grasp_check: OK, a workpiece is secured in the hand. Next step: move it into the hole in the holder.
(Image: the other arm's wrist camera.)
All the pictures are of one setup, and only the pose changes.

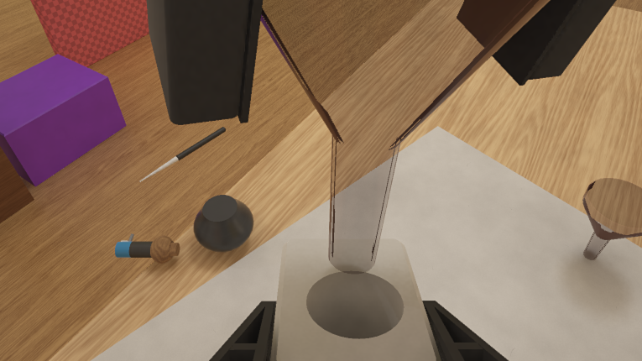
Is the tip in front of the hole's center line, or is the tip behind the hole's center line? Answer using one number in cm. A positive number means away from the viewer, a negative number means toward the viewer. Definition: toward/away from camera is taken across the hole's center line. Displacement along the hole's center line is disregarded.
0.92

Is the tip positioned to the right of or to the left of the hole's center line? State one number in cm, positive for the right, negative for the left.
-0.11

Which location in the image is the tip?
(351, 256)

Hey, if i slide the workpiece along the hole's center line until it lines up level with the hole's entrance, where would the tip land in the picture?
(351, 275)

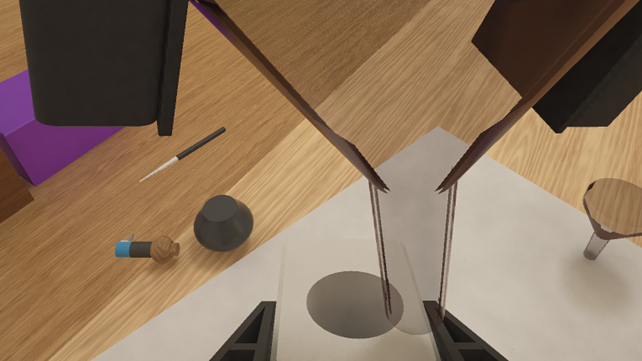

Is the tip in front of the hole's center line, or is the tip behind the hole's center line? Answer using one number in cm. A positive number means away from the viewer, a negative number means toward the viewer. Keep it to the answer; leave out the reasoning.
-0.96

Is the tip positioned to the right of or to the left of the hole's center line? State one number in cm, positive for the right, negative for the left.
1.24

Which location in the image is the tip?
(414, 309)

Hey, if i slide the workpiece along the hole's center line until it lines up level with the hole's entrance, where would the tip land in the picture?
(411, 341)

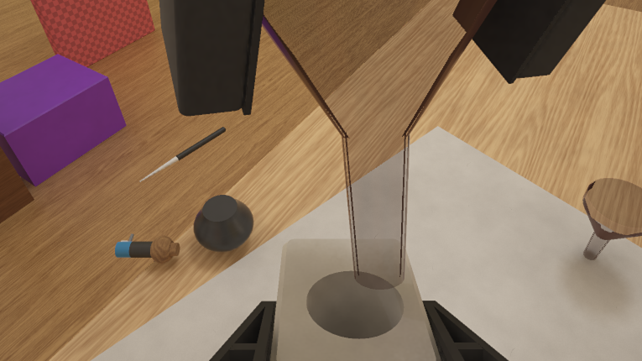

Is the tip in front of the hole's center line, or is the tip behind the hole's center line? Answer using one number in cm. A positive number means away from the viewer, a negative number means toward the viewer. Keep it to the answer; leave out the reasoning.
0.33

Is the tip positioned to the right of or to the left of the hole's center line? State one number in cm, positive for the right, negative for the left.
0.52

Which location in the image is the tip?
(379, 275)

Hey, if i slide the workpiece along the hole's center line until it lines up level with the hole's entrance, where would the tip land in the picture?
(378, 293)

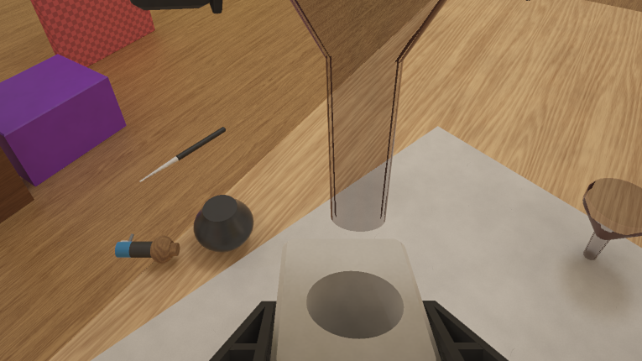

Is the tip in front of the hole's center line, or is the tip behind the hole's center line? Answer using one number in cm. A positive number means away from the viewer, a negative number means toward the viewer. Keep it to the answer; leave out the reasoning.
0.00

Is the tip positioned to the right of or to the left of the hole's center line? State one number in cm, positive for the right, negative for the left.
0.00

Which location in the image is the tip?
(358, 216)

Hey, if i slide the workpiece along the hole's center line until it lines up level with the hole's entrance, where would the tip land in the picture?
(354, 301)

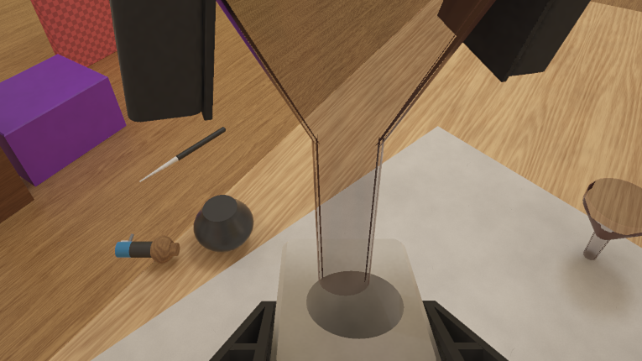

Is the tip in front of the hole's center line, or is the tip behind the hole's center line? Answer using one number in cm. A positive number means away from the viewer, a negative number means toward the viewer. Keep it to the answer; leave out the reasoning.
0.02

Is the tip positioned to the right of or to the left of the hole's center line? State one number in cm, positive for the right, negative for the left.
-0.26

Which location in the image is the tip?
(343, 278)

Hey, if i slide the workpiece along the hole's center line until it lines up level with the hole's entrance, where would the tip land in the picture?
(343, 300)
